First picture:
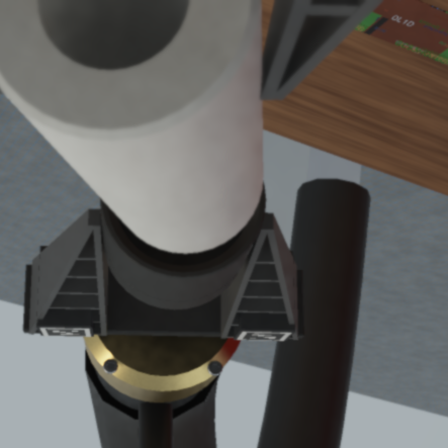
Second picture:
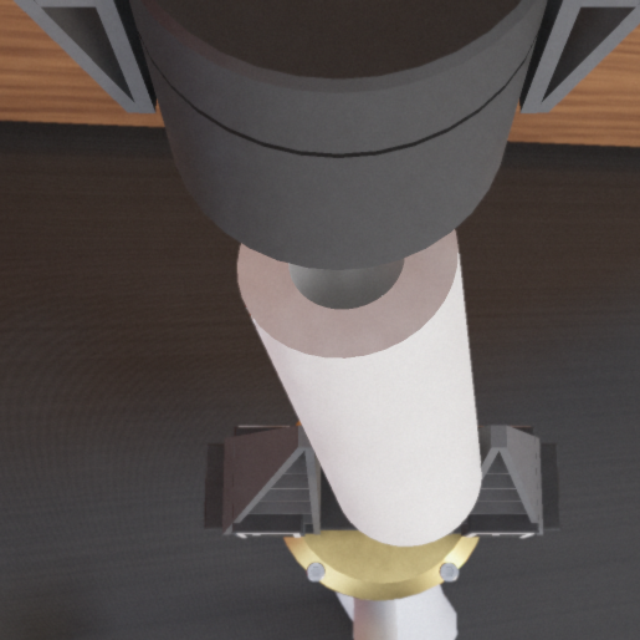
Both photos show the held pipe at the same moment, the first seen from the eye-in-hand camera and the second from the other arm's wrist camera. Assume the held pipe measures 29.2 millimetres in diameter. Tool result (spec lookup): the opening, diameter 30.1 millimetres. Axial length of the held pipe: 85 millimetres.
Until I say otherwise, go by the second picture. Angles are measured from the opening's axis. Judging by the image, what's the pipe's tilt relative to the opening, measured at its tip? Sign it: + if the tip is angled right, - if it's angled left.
-8.6°

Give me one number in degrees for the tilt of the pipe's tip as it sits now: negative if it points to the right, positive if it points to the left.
+8.6°

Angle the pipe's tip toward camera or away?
toward

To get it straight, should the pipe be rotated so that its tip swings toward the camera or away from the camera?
Toward the camera

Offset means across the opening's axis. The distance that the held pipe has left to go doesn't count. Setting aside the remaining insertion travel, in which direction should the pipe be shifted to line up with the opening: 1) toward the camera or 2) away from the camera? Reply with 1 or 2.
2

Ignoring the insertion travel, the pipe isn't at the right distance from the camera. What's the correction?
Move it farther from the camera.
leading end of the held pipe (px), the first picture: (186, 177)
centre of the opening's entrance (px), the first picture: (183, 197)
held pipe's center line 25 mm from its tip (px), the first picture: (173, 145)
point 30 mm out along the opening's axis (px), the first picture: (193, 148)
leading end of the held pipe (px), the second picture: (346, 257)
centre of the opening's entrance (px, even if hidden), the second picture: (337, 115)
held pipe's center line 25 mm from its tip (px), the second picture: (369, 341)
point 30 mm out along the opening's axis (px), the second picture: (337, 230)
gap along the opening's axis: 27 mm
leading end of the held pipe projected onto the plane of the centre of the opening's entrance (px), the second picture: (348, 155)
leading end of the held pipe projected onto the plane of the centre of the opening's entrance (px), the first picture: (178, 218)
